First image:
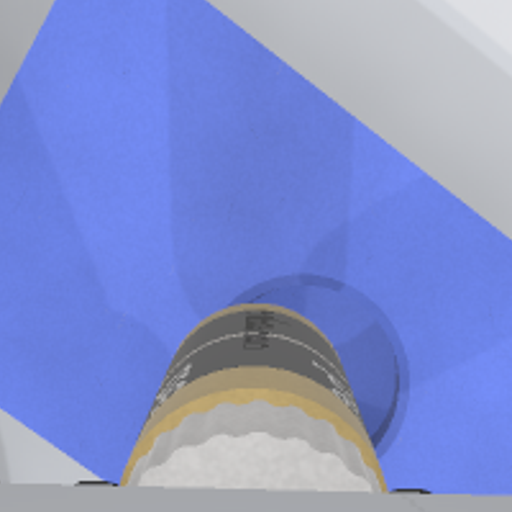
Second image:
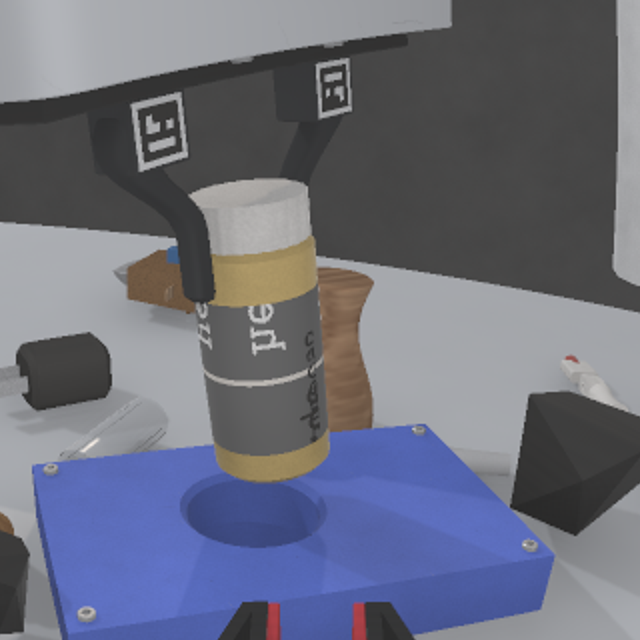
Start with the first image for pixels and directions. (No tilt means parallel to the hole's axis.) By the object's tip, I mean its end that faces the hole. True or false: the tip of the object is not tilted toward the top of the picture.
False
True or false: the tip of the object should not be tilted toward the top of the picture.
True
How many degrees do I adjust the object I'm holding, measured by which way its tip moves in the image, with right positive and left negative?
6°
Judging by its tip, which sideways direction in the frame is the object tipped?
Left
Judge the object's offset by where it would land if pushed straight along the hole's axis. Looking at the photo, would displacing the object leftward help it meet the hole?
No
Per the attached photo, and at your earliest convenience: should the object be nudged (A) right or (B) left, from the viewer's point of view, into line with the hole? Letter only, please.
A
